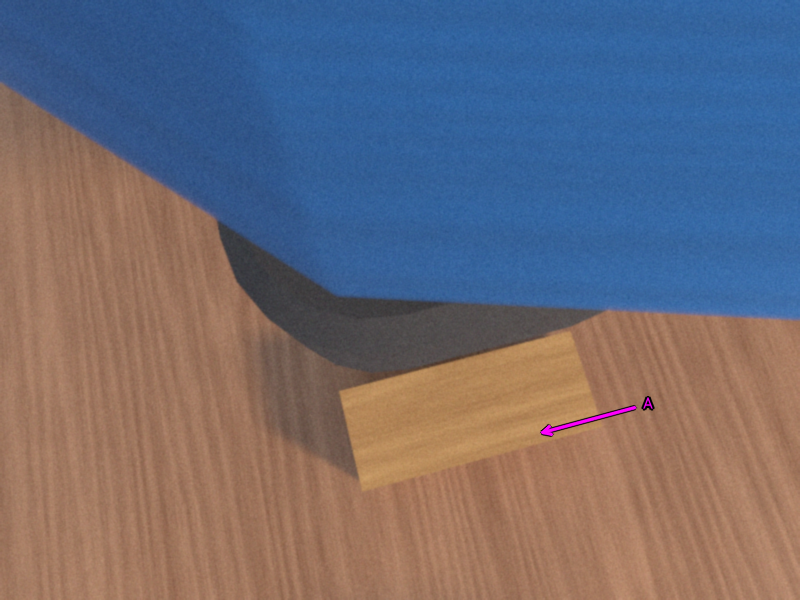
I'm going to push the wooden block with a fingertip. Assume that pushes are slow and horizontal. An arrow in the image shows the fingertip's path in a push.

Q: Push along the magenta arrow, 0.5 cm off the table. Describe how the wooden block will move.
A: It slides, and turns clockwise by about 5° (seen from above).

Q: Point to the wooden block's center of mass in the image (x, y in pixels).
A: (466, 409)
